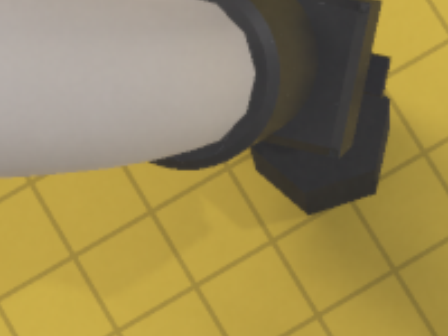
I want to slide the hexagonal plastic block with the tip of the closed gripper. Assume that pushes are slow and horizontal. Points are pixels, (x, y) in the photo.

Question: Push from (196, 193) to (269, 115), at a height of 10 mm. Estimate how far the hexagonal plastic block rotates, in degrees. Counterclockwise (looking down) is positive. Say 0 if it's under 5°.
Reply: -22
